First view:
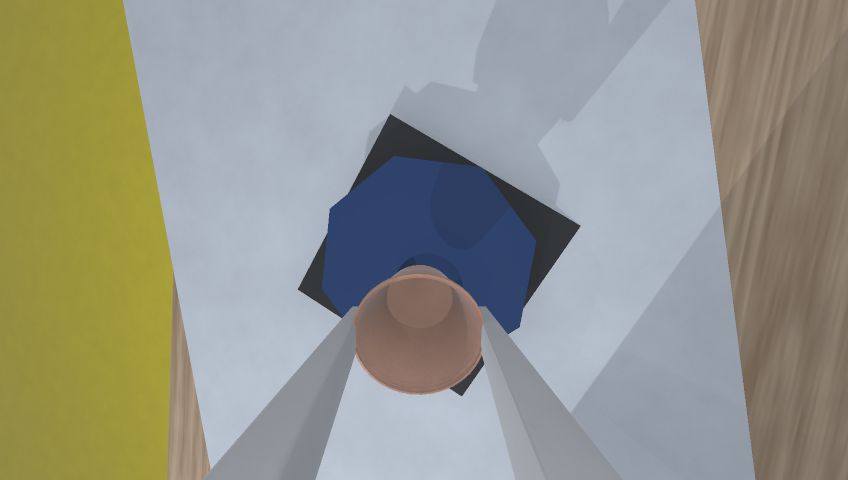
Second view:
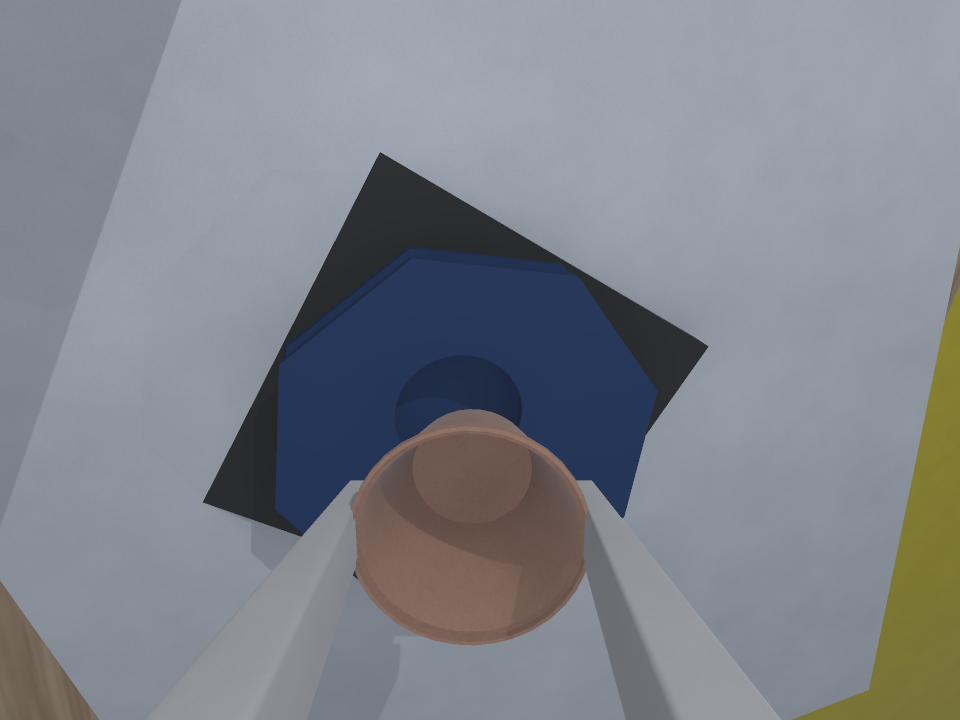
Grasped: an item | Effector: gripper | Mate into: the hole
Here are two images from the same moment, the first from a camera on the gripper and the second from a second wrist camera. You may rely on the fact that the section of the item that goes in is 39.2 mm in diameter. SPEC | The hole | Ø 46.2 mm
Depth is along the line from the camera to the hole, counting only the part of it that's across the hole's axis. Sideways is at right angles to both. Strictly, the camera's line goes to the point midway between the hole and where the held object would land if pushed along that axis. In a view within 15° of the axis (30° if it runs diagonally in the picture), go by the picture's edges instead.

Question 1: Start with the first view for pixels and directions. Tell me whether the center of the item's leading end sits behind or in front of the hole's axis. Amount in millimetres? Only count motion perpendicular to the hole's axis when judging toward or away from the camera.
2.6 mm in front
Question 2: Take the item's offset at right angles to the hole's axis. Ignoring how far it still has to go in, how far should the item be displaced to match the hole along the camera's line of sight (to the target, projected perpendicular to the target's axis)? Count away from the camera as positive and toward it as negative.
+2.6 mm
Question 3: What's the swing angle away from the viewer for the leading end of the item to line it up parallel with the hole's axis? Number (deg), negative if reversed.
1.7
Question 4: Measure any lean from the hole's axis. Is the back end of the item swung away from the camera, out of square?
Yes
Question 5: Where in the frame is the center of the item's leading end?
(419, 297)
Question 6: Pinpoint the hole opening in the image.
(427, 287)
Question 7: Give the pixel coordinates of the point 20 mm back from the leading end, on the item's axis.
(419, 314)
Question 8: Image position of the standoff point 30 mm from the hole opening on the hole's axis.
(419, 301)
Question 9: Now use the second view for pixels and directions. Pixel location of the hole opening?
(459, 415)
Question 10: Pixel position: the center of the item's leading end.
(472, 468)
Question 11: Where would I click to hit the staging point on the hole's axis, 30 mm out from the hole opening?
(471, 457)
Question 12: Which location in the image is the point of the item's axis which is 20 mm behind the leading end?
(471, 498)
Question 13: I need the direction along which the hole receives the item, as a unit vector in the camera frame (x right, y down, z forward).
[-0.16, -0.36, 0.92]
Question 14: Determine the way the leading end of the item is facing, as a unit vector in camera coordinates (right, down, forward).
[0.00, -0.25, 0.97]
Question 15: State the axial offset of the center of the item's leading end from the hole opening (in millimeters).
31.7
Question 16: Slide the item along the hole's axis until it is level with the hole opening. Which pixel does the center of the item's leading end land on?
(459, 422)
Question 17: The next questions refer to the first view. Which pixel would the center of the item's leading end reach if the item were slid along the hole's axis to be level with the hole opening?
(428, 283)
